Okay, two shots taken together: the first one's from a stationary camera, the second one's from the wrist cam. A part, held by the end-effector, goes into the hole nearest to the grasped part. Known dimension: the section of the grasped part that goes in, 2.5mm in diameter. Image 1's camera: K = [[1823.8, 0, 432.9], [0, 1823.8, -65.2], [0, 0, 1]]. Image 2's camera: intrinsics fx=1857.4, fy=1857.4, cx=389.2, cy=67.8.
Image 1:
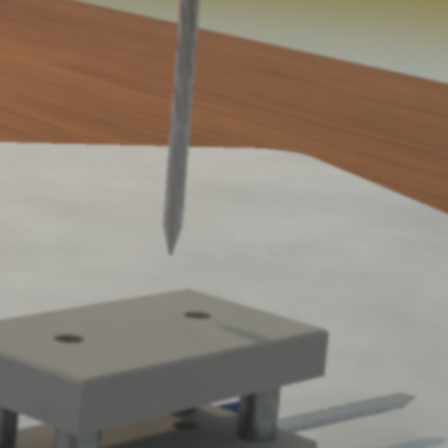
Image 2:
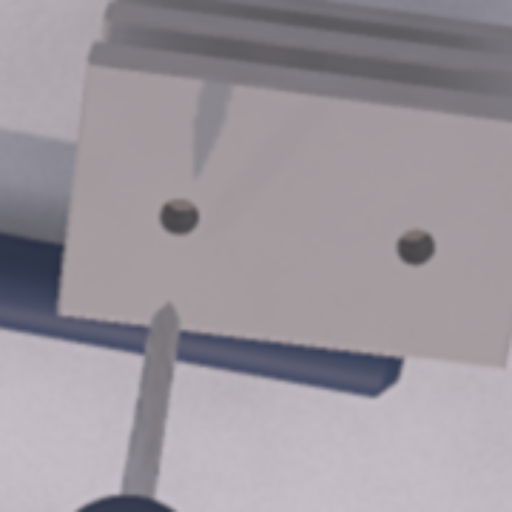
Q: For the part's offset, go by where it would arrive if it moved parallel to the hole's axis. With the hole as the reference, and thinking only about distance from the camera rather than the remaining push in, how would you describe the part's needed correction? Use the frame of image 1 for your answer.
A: Closer to the camera
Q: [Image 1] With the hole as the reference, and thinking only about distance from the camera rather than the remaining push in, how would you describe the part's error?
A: Further from the camera than the target
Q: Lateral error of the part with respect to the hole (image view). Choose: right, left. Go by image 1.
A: Left
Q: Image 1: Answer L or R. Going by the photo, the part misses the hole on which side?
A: L
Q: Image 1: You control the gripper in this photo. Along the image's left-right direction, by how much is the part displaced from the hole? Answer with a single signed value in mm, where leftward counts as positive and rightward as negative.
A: +4 mm
